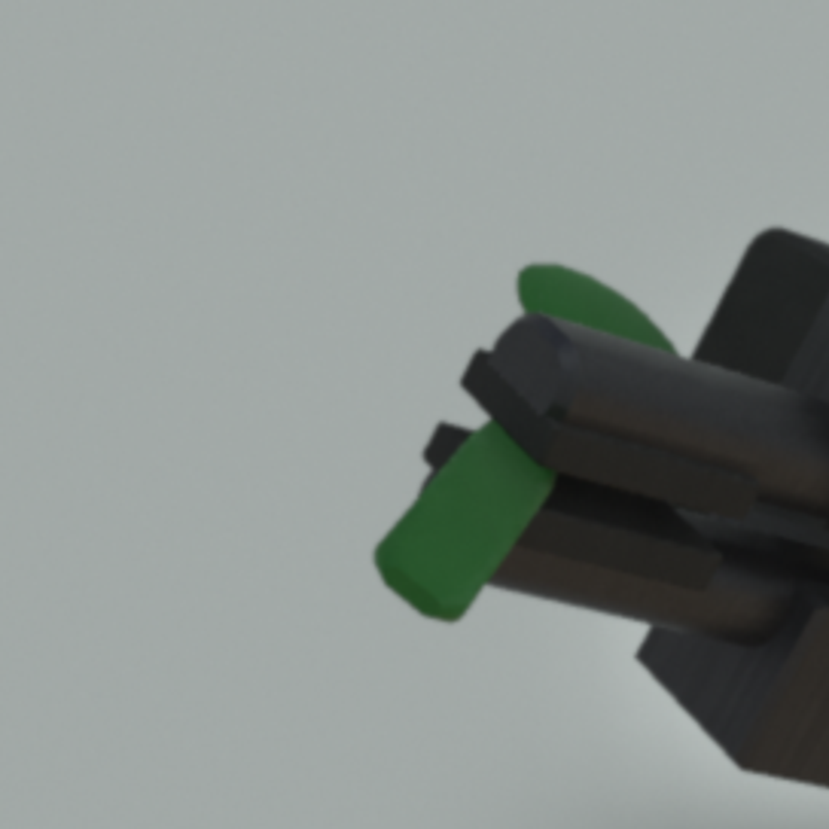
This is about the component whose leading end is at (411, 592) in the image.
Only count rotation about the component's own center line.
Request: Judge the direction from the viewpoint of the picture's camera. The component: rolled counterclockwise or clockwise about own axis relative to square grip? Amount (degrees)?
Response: 11 degrees clockwise
